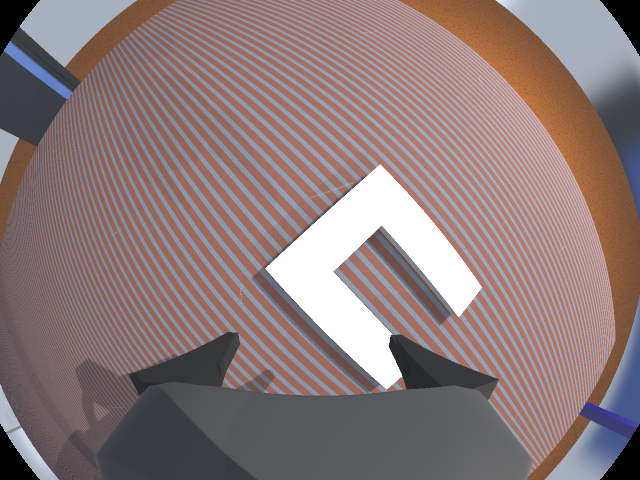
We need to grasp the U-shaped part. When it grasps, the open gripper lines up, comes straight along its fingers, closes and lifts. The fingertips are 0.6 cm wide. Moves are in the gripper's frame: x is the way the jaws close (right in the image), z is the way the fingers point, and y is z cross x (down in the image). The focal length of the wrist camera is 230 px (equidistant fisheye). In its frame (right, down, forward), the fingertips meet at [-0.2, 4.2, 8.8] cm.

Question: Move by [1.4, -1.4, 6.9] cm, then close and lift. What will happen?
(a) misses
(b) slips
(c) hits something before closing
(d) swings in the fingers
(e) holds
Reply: c
